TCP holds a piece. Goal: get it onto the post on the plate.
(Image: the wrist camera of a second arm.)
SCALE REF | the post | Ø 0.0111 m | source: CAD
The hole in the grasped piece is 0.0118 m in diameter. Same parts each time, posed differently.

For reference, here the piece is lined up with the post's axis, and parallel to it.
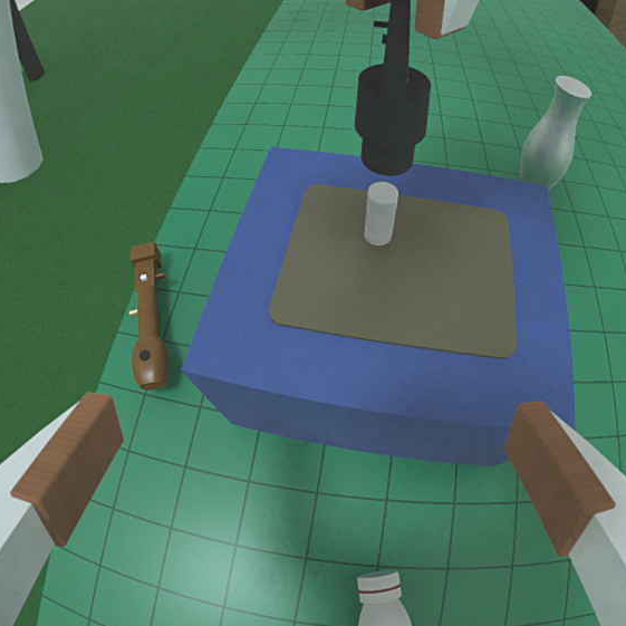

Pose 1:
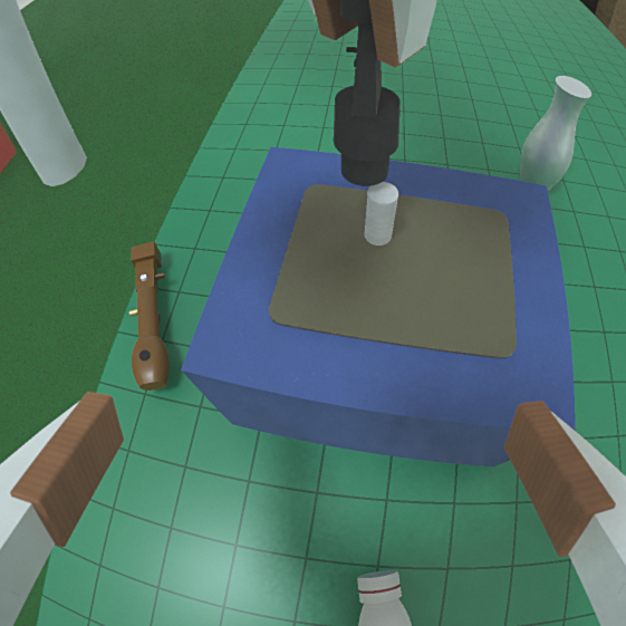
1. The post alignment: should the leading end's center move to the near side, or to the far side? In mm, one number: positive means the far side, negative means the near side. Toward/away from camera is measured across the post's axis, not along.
-6.6
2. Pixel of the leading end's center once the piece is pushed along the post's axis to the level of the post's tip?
[364, 178]

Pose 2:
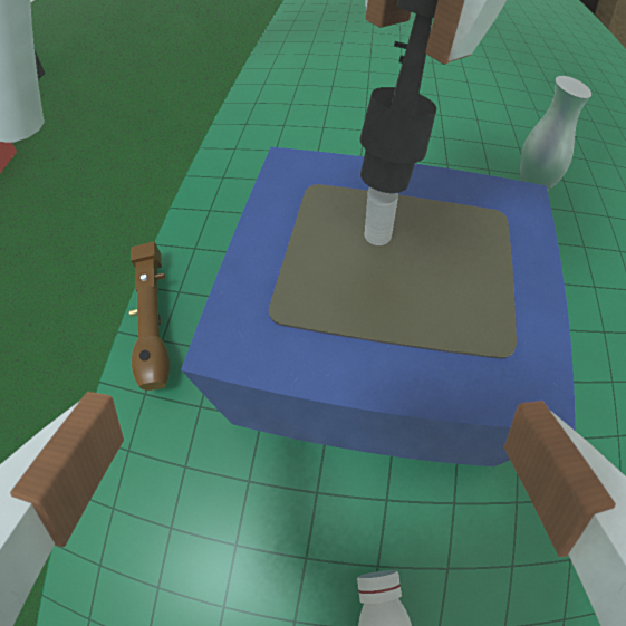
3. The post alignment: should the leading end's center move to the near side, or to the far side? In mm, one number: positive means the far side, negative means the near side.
+0.2
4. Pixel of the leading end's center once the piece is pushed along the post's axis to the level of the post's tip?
[382, 192]

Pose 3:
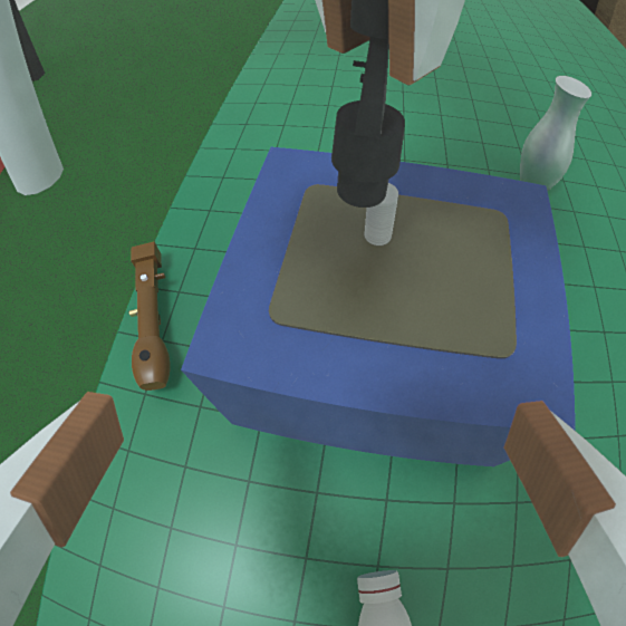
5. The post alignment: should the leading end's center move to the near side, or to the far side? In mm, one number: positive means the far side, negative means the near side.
+3.8
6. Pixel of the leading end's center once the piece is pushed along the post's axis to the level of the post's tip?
[361, 198]

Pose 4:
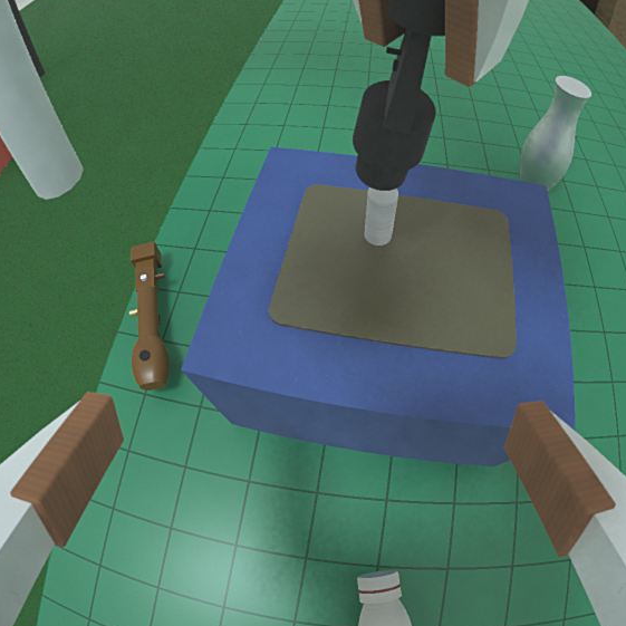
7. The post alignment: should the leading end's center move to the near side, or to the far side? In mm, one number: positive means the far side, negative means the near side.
+2.9
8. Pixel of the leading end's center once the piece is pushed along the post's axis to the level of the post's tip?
[378, 197]

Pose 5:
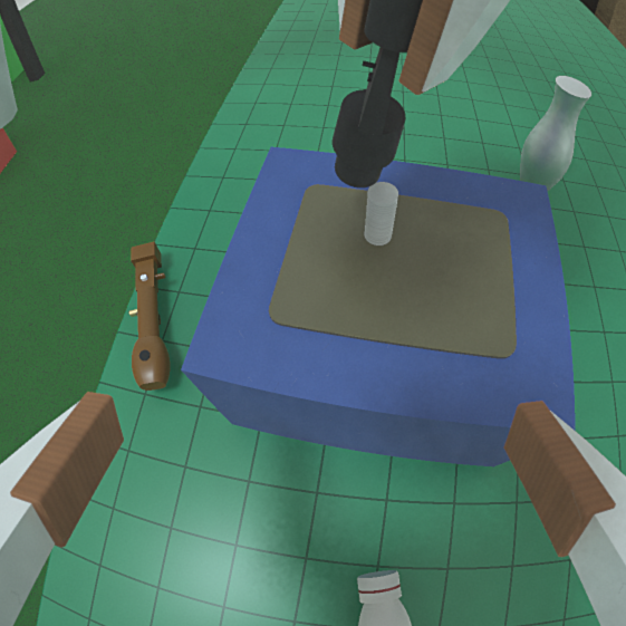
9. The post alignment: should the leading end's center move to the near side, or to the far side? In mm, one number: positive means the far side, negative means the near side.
-8.5
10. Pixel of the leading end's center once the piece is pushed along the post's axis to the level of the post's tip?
[357, 174]

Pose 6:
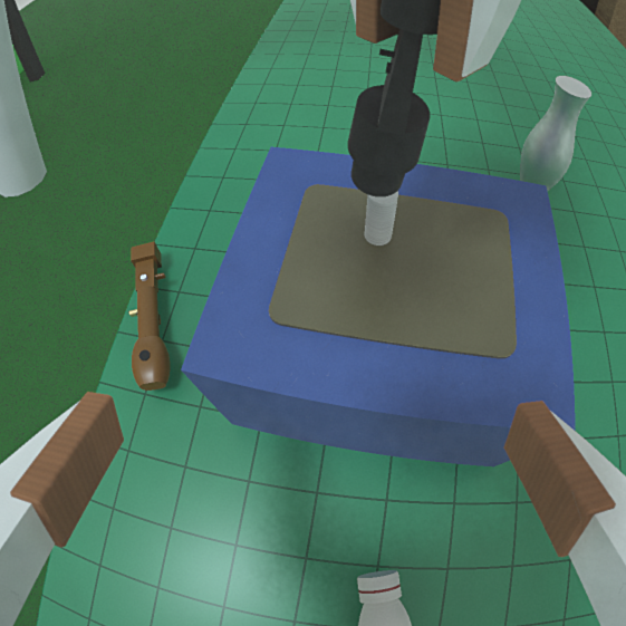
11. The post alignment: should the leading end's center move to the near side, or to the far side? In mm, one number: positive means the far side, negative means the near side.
+5.0
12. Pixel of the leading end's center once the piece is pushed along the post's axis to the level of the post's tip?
[374, 201]

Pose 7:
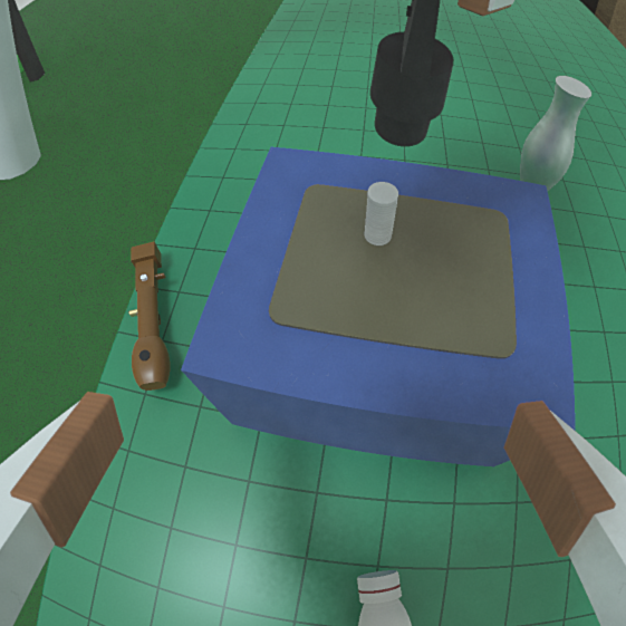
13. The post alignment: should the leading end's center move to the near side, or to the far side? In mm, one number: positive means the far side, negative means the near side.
-4.4
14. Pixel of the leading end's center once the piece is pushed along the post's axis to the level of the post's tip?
[393, 185]
